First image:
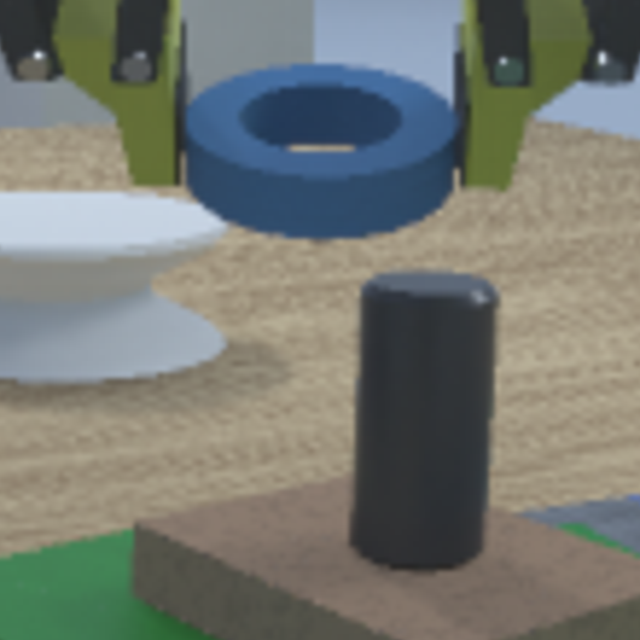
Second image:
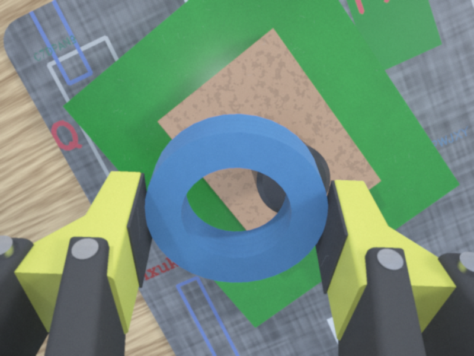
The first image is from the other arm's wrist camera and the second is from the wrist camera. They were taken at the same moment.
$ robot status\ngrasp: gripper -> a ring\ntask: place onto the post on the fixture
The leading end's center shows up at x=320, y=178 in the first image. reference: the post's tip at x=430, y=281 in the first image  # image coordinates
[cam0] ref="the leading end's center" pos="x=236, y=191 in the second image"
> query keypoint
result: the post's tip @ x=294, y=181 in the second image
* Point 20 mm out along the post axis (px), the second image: x=308, y=200
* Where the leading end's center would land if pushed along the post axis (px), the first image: x=318, y=278
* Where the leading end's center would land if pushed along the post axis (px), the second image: x=234, y=177
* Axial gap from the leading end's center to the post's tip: 16.1 mm
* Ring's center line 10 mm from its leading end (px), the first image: x=321, y=120
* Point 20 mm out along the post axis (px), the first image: x=434, y=157

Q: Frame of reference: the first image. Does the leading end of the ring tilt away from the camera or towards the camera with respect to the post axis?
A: Away
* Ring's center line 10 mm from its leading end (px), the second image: x=236, y=214

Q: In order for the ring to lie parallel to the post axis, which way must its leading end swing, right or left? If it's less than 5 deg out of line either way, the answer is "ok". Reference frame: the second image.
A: ok
